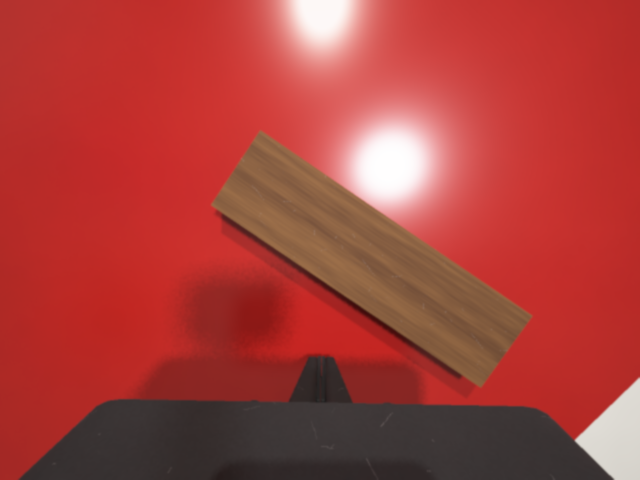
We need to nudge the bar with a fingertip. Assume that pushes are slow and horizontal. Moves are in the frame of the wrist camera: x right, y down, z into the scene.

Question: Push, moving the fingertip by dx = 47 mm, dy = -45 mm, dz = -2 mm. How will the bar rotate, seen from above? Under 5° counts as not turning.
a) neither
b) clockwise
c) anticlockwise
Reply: c
